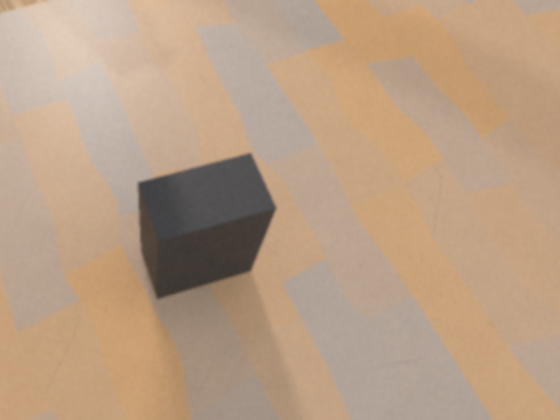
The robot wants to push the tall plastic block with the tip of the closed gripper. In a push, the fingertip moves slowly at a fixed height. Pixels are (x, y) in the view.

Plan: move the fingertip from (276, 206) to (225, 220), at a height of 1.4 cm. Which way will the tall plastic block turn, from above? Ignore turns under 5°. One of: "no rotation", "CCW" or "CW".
CCW
